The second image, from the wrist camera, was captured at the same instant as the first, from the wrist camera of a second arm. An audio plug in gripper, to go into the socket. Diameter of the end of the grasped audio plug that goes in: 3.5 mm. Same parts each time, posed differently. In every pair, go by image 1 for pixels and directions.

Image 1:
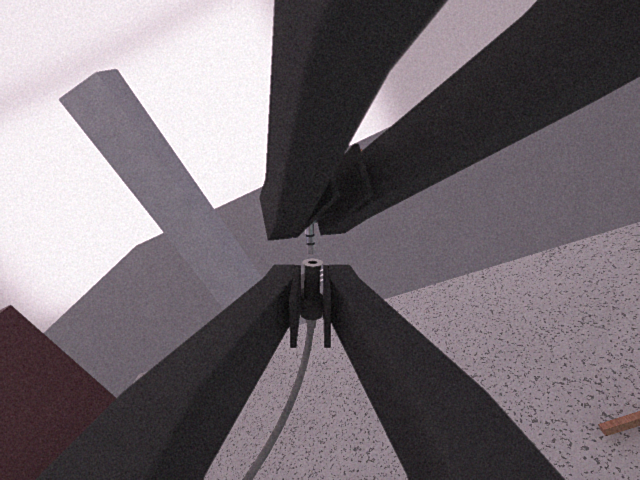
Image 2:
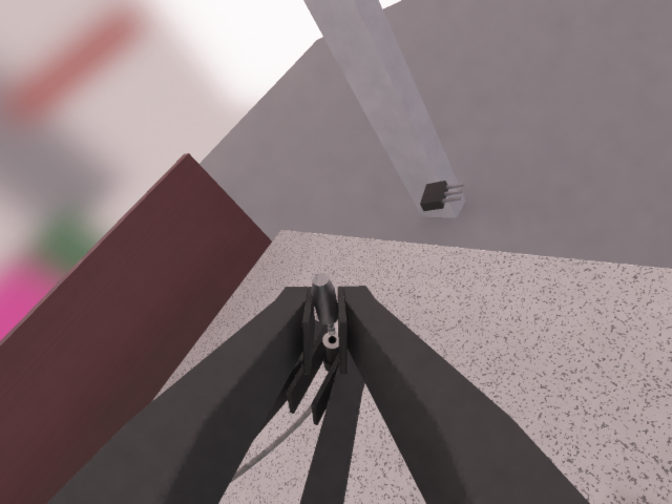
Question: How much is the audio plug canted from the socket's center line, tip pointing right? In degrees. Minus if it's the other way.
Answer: 4.5

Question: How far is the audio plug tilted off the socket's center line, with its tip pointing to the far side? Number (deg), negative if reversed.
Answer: 2.0

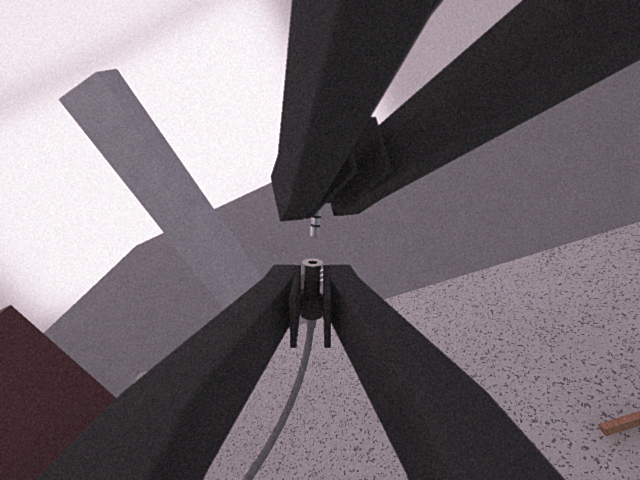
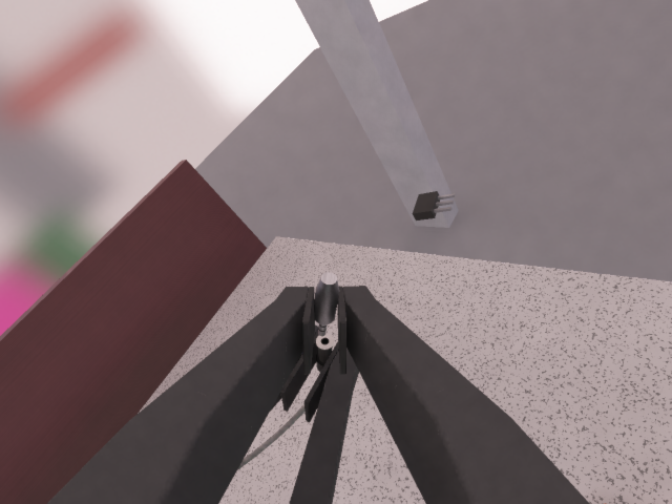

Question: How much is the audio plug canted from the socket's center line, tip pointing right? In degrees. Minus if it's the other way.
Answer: -4.8

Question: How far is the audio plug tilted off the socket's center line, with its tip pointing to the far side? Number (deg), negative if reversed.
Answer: -2.4

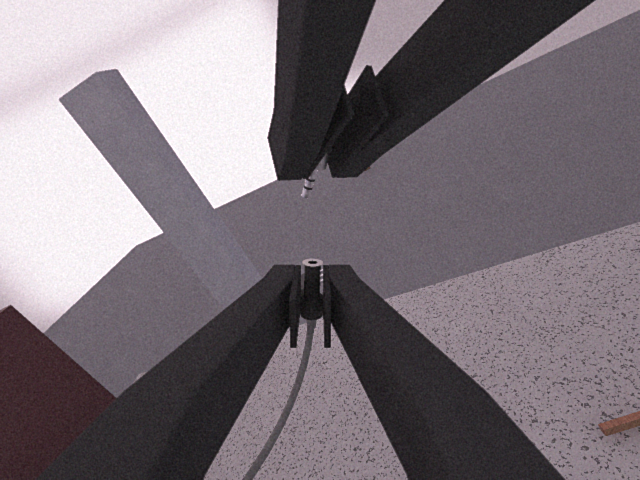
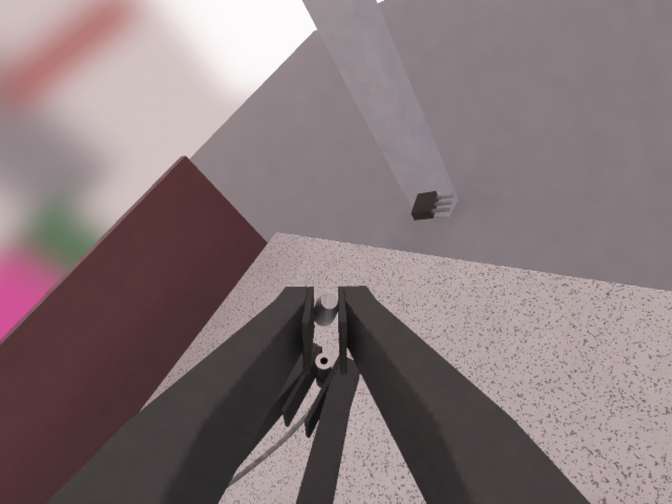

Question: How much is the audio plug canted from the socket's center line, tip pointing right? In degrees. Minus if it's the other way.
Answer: -13.4

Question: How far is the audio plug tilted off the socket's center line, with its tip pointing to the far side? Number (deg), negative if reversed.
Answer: 15.3

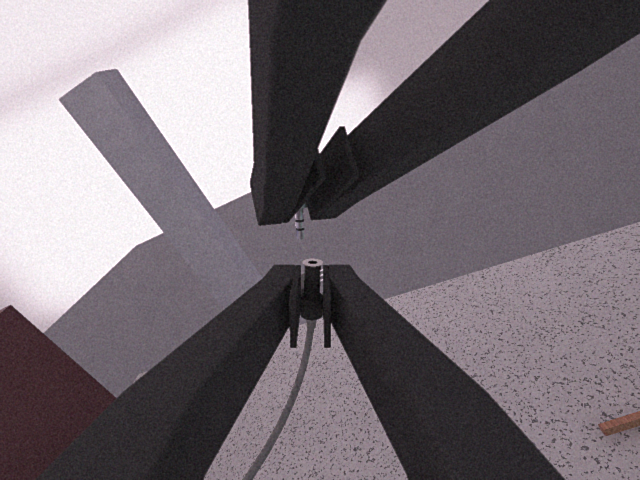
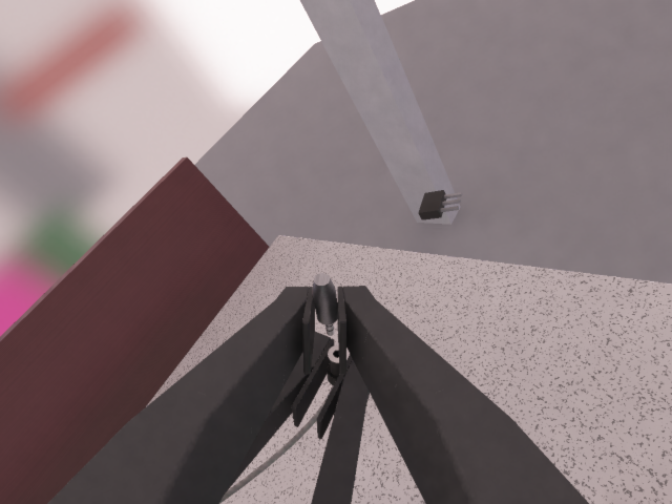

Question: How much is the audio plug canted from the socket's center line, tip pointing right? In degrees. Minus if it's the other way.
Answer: 3.8

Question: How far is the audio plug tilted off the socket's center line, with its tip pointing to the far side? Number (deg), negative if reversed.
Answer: 2.1
